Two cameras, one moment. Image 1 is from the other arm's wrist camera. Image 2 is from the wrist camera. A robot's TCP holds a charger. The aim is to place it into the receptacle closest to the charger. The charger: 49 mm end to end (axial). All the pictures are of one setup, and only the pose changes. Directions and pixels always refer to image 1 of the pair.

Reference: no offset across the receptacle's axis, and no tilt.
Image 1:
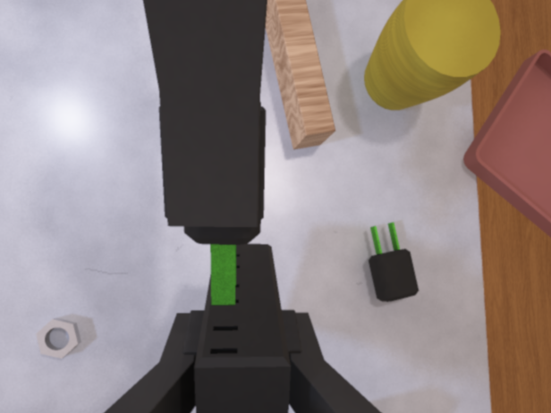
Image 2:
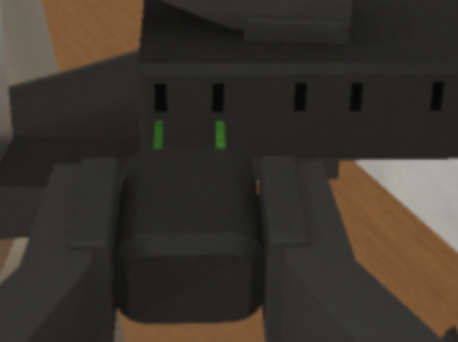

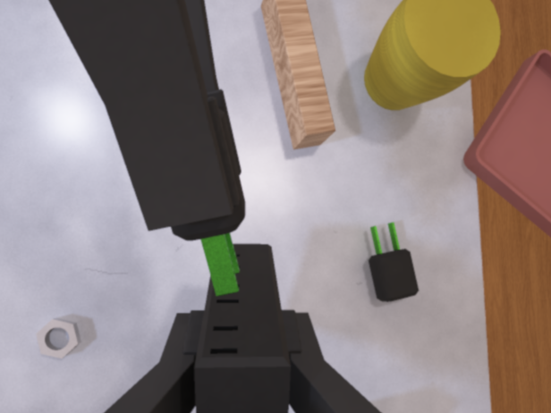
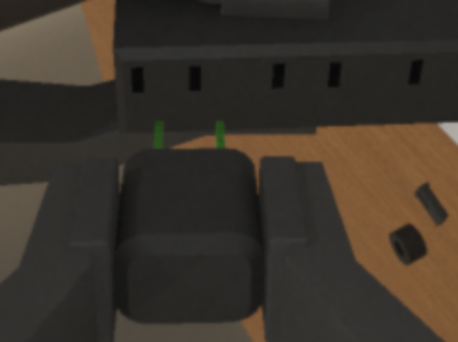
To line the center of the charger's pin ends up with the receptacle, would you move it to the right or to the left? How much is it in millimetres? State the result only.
Left, 1 mm
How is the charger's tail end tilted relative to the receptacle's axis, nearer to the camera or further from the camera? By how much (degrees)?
Nearer, 1°
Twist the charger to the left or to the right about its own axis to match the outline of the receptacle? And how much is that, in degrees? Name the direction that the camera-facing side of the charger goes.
Right, 1°
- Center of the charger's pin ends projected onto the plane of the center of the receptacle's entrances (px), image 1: [229, 331]

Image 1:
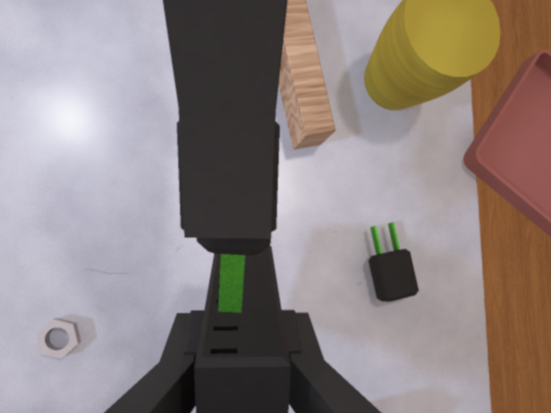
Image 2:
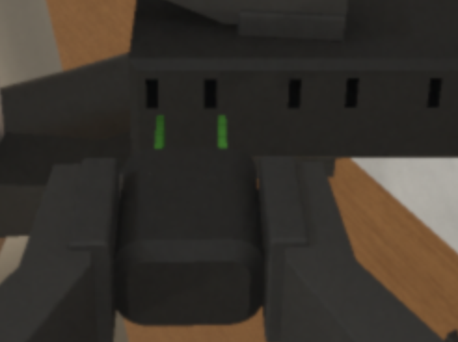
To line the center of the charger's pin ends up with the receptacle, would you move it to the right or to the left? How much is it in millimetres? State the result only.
Left, 2 mm
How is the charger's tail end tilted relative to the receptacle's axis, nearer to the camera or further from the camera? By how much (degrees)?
0°
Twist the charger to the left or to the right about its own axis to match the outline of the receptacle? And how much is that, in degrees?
0°
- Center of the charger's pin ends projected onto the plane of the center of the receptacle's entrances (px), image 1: [230, 335]
